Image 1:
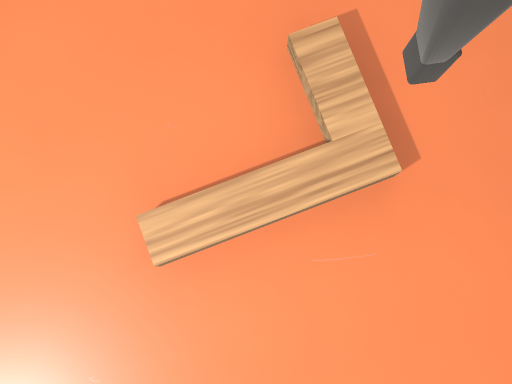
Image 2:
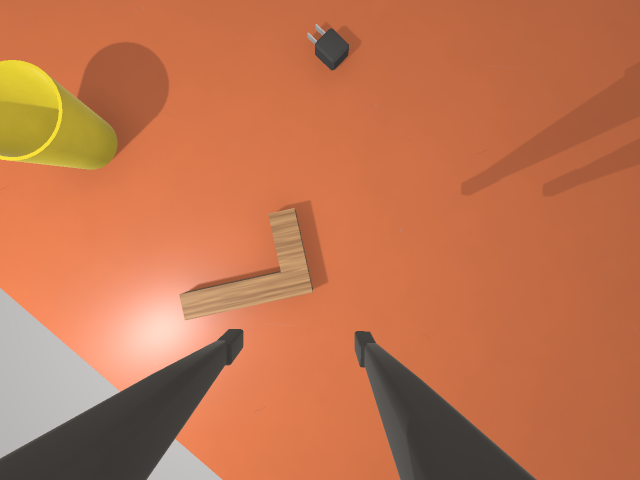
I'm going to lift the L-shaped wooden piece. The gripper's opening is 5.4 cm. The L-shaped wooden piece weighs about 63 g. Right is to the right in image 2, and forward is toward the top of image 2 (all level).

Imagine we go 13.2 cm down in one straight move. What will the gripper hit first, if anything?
Nothing
